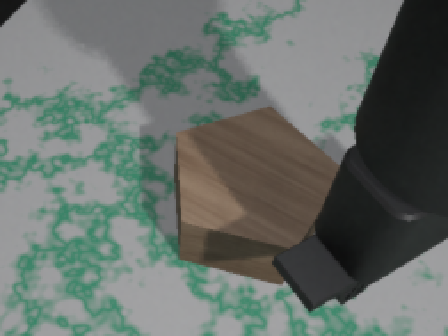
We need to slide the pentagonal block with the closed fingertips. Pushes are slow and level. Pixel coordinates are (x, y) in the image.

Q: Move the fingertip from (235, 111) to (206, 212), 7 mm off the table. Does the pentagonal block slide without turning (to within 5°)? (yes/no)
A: no
